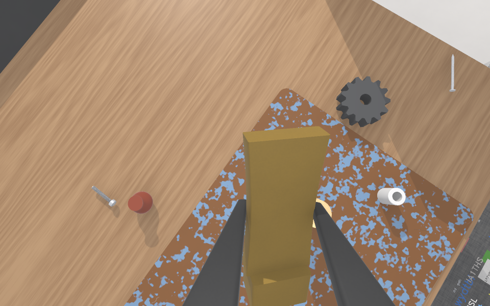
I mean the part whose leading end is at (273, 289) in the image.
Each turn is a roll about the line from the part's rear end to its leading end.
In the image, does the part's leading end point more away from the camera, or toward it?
away
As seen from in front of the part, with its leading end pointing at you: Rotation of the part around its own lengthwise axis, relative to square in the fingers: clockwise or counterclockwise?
clockwise
